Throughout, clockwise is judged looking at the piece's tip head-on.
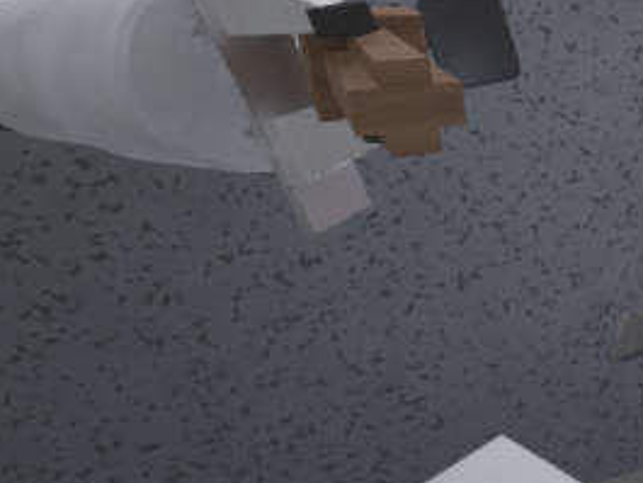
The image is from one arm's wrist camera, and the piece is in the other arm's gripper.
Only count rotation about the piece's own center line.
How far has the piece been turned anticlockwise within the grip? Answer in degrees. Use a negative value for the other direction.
-10.5
